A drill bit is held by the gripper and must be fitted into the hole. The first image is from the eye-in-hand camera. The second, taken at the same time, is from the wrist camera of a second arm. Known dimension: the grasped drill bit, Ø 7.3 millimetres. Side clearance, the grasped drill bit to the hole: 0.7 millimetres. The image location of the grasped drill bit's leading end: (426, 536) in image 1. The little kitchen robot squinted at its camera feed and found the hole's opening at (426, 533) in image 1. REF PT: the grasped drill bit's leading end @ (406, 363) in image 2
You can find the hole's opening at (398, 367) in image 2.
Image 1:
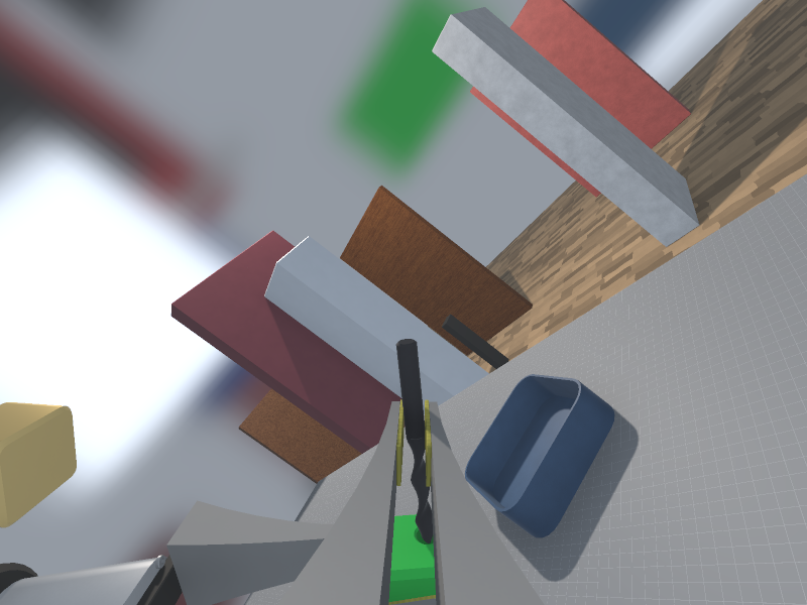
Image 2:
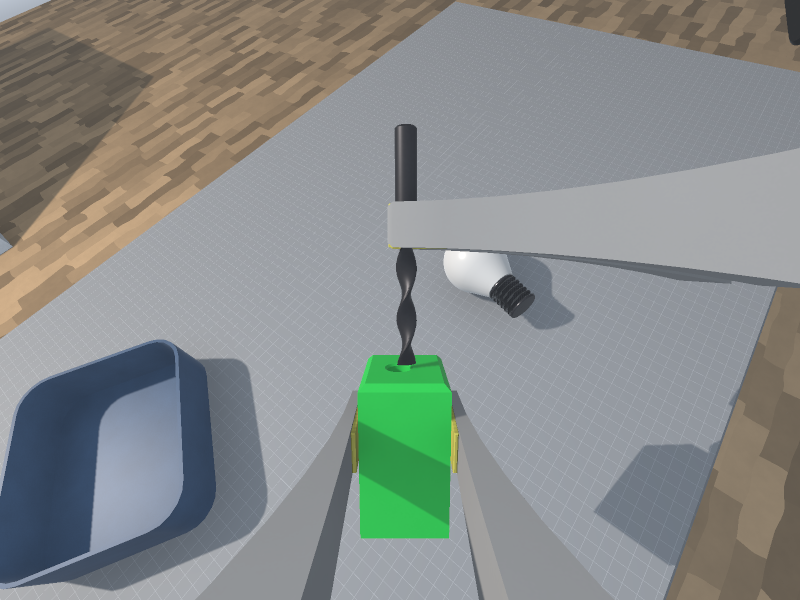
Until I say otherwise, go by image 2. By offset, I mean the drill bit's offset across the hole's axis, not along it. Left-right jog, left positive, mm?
2.8 mm

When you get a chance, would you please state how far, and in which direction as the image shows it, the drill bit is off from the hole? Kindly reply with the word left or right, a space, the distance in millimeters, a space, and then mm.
right 2.8 mm

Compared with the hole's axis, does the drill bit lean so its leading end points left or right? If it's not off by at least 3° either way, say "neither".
neither

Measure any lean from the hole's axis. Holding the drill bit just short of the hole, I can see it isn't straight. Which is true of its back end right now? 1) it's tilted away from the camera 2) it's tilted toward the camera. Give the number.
2

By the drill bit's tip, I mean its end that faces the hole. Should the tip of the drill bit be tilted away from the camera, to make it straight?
No
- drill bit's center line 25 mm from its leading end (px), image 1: (420, 480)
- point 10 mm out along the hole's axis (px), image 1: (425, 512)
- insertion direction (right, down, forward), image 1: [0.05, 0.97, 0.22]
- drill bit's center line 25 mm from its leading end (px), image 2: (406, 296)
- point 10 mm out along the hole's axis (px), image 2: (398, 340)
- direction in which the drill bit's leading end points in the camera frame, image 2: [0.00, 0.98, 0.20]
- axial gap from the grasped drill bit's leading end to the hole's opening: 1.5 mm
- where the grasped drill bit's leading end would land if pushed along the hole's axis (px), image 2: (406, 367)
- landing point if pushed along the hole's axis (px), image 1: (426, 539)

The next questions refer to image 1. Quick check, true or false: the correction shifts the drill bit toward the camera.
False
